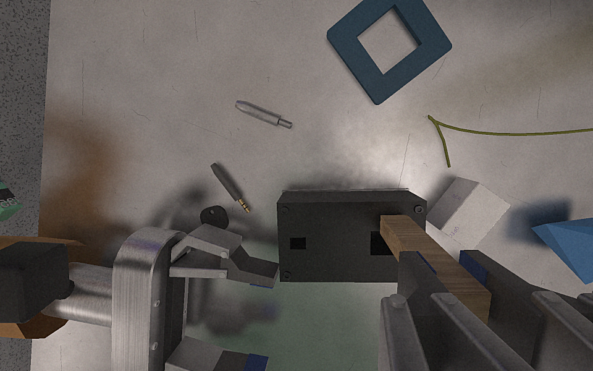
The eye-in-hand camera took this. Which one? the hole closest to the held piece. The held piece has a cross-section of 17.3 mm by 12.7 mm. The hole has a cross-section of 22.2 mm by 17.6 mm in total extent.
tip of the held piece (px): (393, 224)
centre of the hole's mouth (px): (386, 243)
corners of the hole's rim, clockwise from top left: (370, 231), (403, 230), (402, 255), (370, 255)
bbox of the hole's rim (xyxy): [370, 230, 403, 255]
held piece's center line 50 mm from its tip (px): (425, 262)
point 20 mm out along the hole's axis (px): (395, 255)
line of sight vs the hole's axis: 26 deg
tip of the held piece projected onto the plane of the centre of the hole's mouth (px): (391, 222)
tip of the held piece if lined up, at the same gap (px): (388, 245)
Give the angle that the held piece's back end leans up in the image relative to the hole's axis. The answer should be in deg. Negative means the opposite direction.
-3
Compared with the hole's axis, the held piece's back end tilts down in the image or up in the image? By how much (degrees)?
down, 3 deg
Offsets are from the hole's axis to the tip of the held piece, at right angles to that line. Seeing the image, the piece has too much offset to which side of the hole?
The right
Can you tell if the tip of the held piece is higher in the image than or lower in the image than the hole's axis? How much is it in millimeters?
higher, 15 mm
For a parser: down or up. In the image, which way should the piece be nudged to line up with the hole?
down
